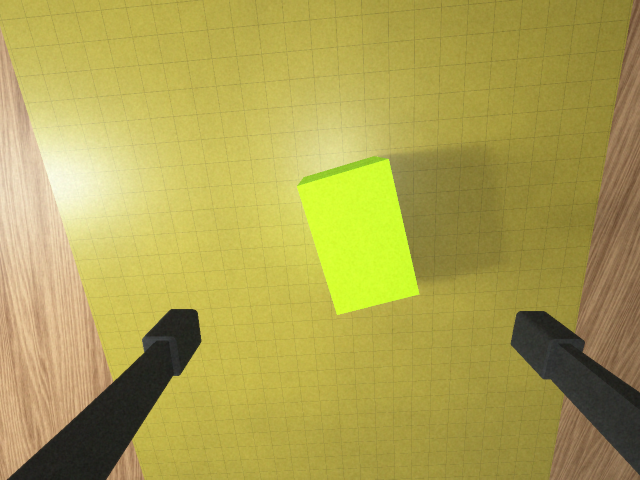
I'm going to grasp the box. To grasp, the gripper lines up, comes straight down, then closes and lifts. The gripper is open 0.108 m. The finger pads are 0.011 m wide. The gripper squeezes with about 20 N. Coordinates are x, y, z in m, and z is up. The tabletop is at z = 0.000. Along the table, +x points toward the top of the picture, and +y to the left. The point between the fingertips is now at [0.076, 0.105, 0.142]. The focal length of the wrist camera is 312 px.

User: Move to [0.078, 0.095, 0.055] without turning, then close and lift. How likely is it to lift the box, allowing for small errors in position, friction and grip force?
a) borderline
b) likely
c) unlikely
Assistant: a

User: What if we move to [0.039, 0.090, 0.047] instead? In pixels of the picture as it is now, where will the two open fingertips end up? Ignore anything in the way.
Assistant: [282, 297] and [444, 298]

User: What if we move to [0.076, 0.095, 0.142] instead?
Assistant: [229, 326] and [542, 328]
